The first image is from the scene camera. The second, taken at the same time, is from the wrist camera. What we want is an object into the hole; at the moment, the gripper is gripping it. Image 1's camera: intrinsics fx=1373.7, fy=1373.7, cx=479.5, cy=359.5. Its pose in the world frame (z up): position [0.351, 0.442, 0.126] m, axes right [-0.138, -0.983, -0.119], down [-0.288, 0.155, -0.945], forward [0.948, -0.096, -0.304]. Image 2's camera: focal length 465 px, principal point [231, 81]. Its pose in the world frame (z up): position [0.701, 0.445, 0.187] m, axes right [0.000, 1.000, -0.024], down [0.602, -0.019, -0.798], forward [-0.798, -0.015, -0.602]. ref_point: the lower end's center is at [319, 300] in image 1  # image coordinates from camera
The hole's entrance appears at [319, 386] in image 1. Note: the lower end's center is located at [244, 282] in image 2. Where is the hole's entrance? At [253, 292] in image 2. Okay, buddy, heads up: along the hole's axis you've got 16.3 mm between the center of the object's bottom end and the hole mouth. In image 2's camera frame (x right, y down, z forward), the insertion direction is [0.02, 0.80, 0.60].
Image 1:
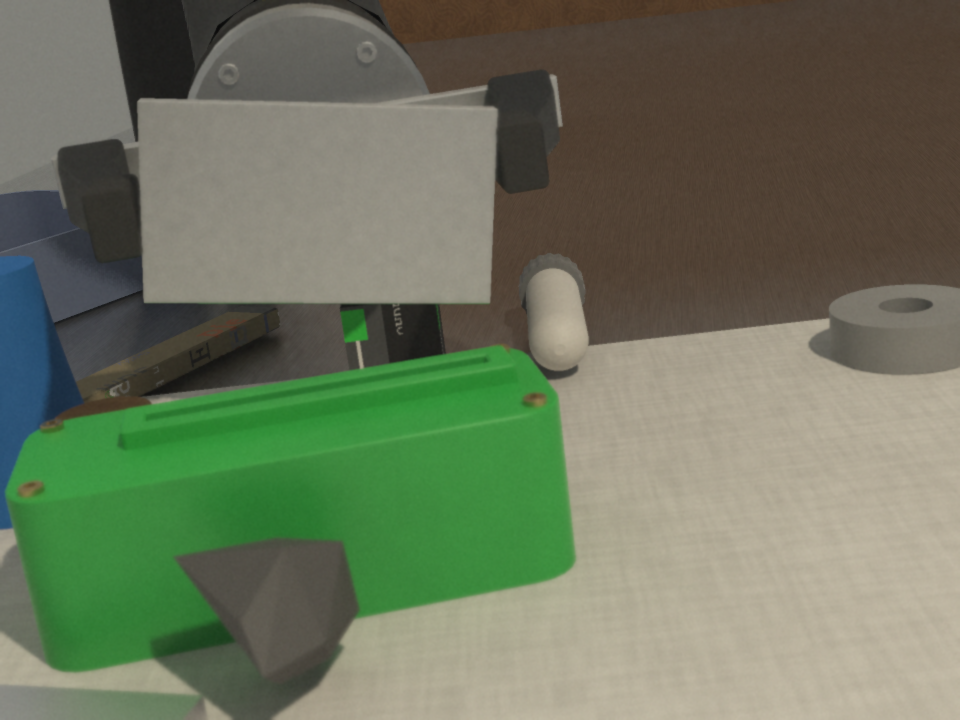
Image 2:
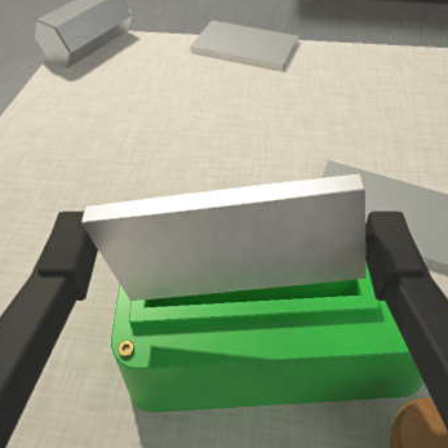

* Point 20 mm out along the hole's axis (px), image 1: [303, 292]
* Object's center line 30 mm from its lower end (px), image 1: [320, 154]
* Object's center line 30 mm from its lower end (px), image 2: [225, 222]
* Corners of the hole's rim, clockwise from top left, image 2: [146, 290], [357, 278], [361, 294], [144, 306]
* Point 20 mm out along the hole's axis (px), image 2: [253, 257]
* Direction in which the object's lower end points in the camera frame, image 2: [0.18, 0.78, 0.60]
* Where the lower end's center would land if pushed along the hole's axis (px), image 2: [245, 310]
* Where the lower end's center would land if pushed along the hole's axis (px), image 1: [331, 375]

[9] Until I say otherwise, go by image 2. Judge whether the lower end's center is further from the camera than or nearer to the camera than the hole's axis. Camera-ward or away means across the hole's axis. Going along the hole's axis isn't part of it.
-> Nearer

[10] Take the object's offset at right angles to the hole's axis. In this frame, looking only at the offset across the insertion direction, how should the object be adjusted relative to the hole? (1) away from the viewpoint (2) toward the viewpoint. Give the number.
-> 1

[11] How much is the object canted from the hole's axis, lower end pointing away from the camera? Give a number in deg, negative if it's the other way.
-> 0.9

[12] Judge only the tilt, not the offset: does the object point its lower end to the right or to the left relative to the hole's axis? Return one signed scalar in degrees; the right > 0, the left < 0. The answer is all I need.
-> 9.0

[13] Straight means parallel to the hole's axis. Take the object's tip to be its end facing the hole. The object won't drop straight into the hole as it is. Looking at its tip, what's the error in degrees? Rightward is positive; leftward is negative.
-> +9.0°

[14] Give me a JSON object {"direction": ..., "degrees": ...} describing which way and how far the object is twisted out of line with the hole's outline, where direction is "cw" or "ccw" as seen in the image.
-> {"direction": "cw", "degrees": 2.6}

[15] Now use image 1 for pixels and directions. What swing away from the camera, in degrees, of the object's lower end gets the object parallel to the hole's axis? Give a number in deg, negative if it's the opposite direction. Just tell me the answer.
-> 0.4
